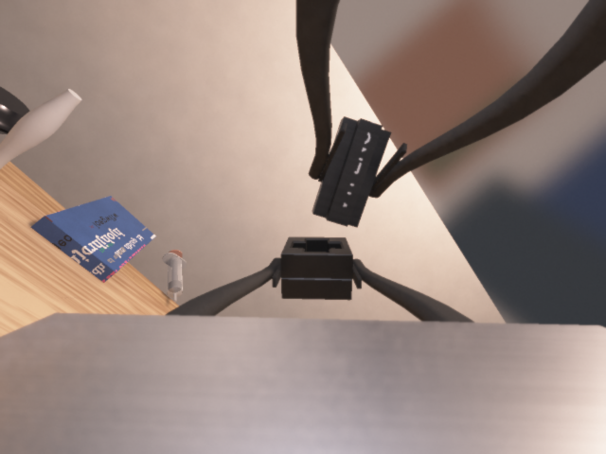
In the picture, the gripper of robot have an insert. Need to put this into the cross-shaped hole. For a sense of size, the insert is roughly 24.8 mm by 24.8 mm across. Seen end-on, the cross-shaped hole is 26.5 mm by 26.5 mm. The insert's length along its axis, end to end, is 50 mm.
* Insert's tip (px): (333, 219)
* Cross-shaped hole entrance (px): (316, 244)
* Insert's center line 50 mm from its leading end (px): (365, 126)
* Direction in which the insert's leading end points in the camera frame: [-0.30, 0.93, 0.20]
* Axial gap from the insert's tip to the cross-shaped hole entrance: 13.7 mm
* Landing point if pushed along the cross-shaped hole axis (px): (333, 243)
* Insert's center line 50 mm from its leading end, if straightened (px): (336, 122)
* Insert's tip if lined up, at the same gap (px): (317, 219)

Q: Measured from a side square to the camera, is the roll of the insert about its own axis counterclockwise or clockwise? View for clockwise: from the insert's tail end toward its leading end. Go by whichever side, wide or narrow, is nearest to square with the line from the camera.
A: Counterclockwise

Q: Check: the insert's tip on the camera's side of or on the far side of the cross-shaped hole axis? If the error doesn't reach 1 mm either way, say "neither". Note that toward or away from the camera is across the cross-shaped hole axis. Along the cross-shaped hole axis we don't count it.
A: Far side

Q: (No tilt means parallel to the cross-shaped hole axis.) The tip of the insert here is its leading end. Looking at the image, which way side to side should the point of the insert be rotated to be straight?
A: Right
